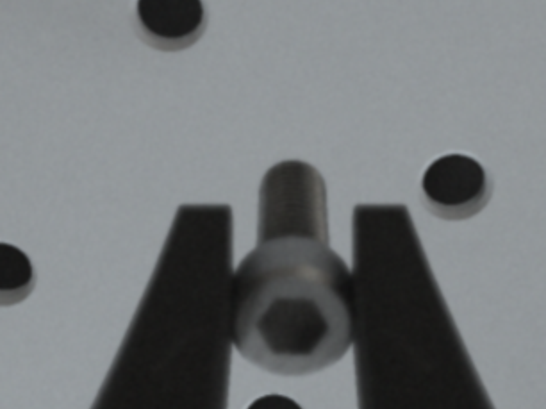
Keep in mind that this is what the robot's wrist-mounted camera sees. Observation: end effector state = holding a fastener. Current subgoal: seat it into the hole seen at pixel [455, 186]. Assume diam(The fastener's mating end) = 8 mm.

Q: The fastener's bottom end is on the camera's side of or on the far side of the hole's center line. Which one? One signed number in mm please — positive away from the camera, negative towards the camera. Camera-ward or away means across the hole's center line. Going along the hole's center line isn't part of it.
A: -10.7

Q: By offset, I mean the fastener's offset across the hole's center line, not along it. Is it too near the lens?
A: Yes

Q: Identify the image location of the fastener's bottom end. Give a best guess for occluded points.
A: x=292, y=188

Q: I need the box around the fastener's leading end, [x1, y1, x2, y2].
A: [260, 158, 324, 217]

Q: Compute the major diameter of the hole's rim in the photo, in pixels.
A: 65

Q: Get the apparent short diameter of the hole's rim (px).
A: 58

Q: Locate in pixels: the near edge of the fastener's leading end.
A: x=287, y=159

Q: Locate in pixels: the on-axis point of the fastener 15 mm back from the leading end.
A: x=292, y=255

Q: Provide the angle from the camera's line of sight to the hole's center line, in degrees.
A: 28.6

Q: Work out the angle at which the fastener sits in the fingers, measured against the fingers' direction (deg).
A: 0.0

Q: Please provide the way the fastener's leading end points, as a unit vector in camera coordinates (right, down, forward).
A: [0.00, -0.28, 0.96]

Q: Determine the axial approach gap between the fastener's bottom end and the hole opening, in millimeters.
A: 14.8

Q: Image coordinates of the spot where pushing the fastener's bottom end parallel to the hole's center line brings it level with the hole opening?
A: x=292, y=134
